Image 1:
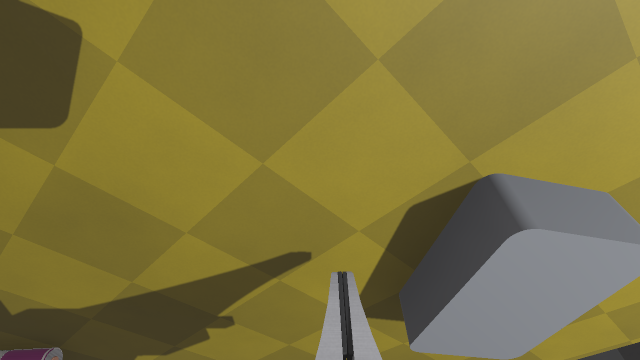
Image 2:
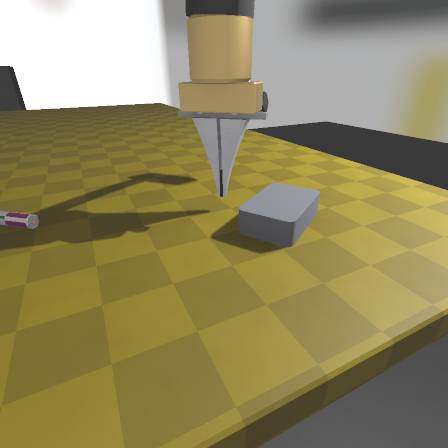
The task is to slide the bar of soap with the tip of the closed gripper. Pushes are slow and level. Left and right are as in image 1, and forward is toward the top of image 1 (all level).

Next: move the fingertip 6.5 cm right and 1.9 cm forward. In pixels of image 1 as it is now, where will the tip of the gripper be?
[535, 241]

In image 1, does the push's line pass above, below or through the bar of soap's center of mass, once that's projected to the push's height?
Above it

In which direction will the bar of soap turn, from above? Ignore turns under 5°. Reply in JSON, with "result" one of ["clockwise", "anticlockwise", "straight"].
{"result": "clockwise"}

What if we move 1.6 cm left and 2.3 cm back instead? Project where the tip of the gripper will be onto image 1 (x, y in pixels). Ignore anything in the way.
[302, 306]
